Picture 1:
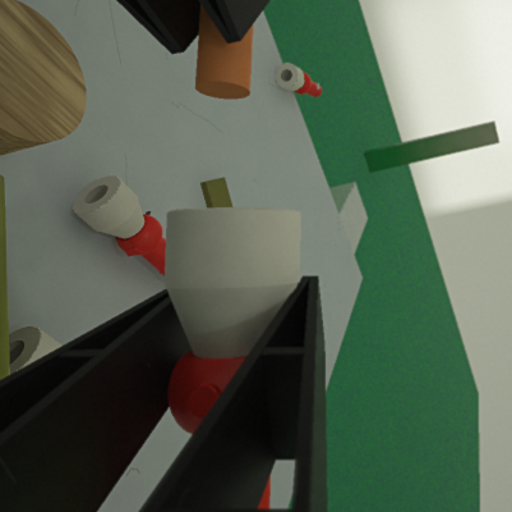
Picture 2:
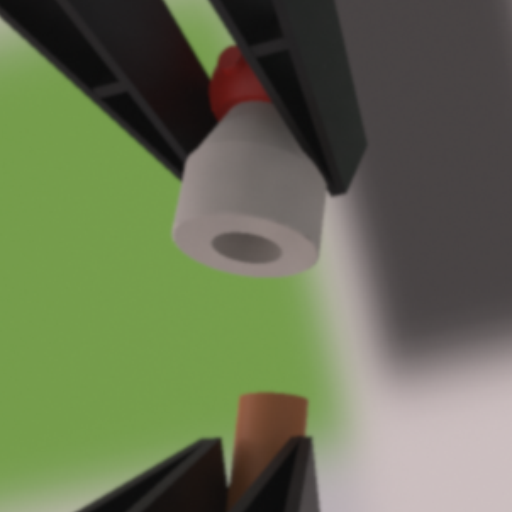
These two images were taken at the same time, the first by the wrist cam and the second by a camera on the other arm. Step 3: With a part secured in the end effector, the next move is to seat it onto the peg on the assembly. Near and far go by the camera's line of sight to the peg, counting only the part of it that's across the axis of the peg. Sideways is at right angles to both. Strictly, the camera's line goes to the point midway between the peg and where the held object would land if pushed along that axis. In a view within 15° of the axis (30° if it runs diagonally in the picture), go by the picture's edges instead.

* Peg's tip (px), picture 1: (223, 90)
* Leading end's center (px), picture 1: (236, 212)
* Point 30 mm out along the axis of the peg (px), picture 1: (213, 259)
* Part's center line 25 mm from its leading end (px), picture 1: (233, 367)
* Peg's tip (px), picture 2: (274, 399)
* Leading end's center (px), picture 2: (247, 248)
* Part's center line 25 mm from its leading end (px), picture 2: (269, 111)
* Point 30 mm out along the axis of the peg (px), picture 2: (293, 207)
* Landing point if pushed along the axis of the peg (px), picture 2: (229, 397)
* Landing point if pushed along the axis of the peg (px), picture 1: (243, 83)
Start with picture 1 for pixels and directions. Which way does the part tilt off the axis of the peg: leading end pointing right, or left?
Left
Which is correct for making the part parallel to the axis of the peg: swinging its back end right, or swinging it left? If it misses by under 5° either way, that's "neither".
neither
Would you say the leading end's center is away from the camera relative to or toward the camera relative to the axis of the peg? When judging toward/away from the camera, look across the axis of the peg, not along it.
Toward
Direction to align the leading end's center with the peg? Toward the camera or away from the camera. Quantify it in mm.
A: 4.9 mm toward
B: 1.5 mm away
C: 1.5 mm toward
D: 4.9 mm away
D
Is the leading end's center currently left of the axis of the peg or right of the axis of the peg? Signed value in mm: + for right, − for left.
3.3
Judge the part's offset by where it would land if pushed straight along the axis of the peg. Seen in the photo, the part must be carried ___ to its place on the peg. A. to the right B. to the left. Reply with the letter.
B
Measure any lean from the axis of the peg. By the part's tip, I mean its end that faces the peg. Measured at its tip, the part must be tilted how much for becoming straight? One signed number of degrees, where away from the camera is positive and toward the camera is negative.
+3°
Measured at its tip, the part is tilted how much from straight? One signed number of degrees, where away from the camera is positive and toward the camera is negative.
-3°
